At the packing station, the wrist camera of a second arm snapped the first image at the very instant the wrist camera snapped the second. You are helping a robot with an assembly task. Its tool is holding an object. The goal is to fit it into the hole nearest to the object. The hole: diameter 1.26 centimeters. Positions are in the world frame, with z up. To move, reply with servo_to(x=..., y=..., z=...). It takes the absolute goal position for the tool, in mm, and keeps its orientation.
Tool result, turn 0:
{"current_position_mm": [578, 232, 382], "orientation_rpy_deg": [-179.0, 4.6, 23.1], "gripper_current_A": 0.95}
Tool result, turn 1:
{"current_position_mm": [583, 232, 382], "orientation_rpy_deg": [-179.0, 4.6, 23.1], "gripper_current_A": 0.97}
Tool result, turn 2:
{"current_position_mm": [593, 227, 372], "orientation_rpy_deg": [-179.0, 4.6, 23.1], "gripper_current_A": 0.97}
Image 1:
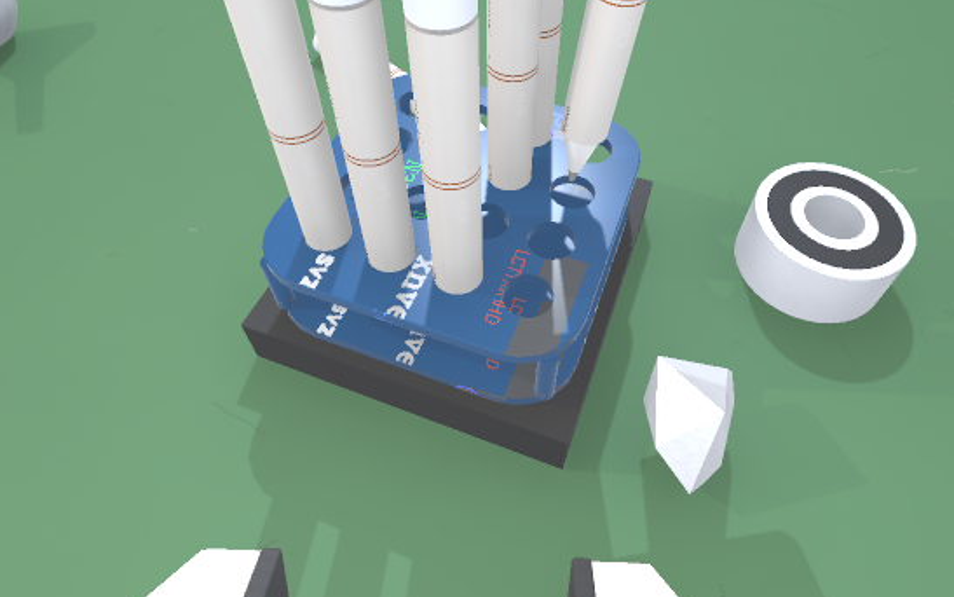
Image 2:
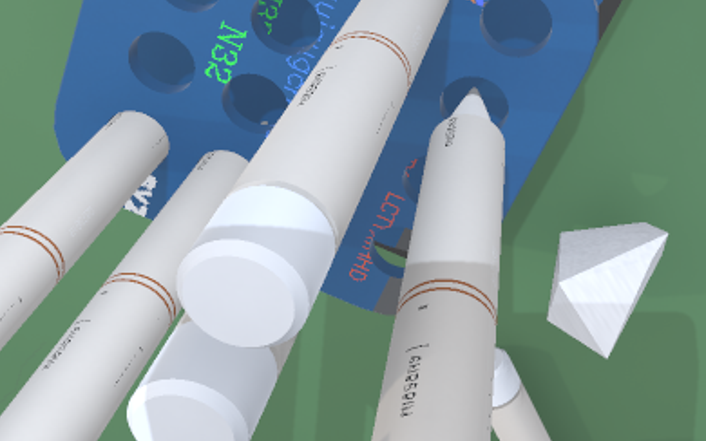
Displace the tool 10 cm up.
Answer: servo_to(x=593, y=227, z=472)
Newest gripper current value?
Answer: 0.97 A
